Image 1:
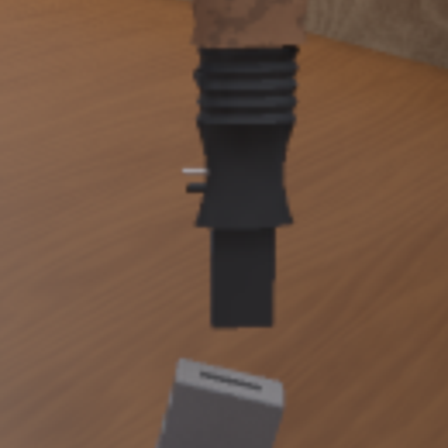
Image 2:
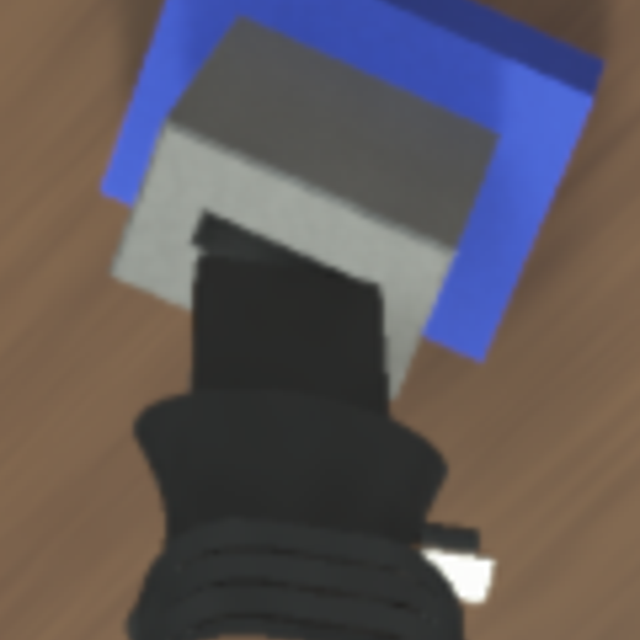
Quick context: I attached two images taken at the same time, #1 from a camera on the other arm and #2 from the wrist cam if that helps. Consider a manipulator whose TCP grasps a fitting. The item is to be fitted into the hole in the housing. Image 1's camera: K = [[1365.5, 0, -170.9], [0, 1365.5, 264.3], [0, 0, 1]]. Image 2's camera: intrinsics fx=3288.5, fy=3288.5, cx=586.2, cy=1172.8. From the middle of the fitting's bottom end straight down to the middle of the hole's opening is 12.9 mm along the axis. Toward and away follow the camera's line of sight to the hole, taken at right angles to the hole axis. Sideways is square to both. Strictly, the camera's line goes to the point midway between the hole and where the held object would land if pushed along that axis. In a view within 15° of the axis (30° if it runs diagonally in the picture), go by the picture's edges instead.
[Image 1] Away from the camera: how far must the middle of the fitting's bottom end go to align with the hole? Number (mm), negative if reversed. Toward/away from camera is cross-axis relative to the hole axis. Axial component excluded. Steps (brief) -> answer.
Image 1: tip at [241, 326], hole at [231, 381]
Image 2: tip at [287, 282], hole at [280, 264]
Let g be the gap along the axis, d the offset away from image 1's camera, and s the offset to the right in image 1
s ≈ -0.9 mm
In image 1 it looks 10.2 mm out along the axis: 0.91 g + 0.41 d = 10.2
In image 2 it looks 0.7 mm out along the axis: 0.33 g + 0.94 d + 0.02 s = 0.7
Solving: g = 12.9 mm, d = -3.8 mm
So: 3.8

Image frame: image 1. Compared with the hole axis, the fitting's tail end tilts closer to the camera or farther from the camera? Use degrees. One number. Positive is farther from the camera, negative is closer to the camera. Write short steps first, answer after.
If it were straight, the fitting would be seen about 68° from end-on
It's seen about 74° from end-on
Its tail end leans 74 - 68 = 6° farther from the camera, so its tip points closer to the camera
So: 6

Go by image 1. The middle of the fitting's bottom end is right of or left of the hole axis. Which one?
Left

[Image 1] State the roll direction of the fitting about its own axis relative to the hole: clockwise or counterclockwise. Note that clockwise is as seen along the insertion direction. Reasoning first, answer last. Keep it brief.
Across its tip, its midline runs from [212, 327] to [270, 326]
Matched to the hole, that would run from [211, 325] to [271, 327]
So it's rolled about 10° counterclockwise
So: Counterclockwise

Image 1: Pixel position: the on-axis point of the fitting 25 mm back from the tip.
[244, 192]

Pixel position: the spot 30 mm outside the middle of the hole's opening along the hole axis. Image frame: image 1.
[272, 236]

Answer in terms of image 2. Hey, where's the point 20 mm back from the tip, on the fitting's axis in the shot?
[291, 458]

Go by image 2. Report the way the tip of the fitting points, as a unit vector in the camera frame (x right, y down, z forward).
[-0.08, -0.68, 0.73]

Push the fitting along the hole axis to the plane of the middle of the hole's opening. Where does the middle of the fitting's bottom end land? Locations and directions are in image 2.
[319, 220]

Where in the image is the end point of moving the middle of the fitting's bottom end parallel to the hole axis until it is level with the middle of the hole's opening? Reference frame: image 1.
[223, 387]

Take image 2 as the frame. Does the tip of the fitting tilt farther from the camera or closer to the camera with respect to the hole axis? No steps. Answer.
Closer

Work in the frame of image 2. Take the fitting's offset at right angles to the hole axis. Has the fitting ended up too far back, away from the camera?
No
